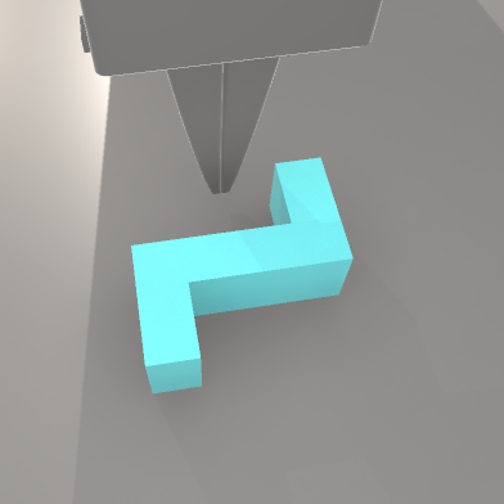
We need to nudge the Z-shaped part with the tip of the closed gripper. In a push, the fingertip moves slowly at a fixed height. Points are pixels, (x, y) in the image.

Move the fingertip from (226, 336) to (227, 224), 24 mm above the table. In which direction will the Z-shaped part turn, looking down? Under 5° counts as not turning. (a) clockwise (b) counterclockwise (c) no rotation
a
